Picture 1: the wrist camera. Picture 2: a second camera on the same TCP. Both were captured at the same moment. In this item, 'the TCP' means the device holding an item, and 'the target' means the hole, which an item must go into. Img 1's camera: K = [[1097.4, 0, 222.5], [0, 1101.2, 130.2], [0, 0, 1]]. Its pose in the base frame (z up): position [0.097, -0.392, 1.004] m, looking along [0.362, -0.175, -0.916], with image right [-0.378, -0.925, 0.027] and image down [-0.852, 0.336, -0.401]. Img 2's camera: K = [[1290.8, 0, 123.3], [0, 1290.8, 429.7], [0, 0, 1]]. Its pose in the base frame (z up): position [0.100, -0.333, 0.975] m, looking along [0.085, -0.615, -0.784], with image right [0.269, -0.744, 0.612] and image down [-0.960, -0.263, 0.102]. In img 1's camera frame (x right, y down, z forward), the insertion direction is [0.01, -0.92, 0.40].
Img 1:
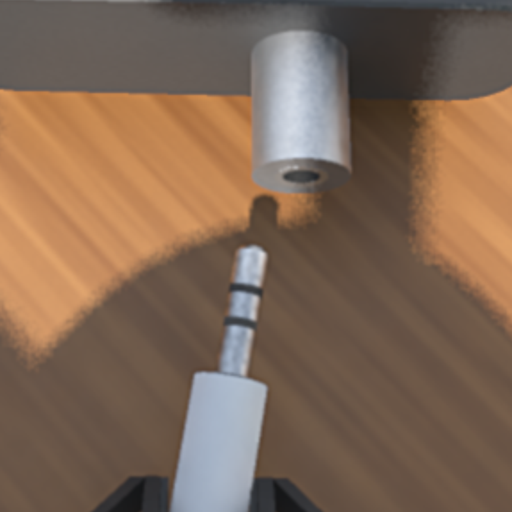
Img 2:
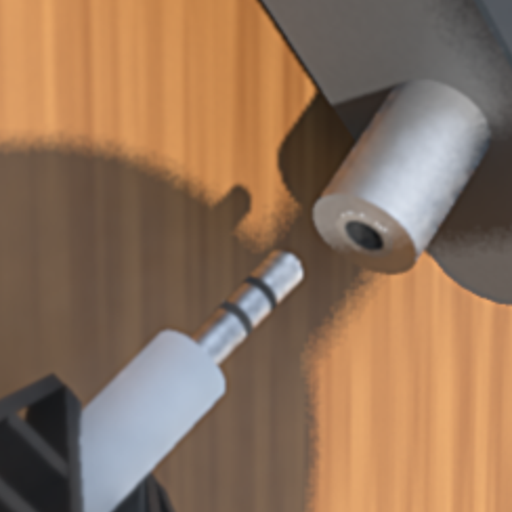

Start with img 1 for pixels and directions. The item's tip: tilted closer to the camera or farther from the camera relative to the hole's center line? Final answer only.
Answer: Closer

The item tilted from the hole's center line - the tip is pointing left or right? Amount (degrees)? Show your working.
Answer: Tip at (253, 248)
20 mm back along its center line: (220, 441)
If it were straight, that would be at (252, 443)
The difference has a component of 32.7 px left
At about 10.07 px/mm, that's 32.7 / 10.07 = 3.2 mm
Its back end leans asin(3.2 / 20) = 9° that way, so its tip points right
Answer: Right, 9°

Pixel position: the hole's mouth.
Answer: (301, 176)

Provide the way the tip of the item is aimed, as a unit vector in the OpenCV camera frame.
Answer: [0.17, -0.92, 0.35]

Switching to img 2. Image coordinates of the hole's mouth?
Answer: (364, 235)

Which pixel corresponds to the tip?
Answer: (290, 262)

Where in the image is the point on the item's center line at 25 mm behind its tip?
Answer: (106, 450)

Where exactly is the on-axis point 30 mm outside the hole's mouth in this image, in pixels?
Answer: (197, 491)

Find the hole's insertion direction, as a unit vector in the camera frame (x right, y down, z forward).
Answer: [0.54, -0.78, 0.32]

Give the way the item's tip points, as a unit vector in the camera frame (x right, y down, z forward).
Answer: [0.65, -0.67, 0.36]

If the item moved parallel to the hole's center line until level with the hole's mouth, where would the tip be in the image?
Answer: (334, 195)

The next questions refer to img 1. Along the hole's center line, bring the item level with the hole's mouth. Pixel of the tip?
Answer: (253, 176)

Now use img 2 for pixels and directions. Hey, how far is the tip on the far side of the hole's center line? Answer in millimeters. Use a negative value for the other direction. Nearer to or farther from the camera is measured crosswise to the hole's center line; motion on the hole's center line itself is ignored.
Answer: -3.0

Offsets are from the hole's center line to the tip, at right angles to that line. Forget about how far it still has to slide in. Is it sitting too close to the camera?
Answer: Yes

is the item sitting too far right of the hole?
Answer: no

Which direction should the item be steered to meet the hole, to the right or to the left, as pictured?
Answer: It should be steered to the right.
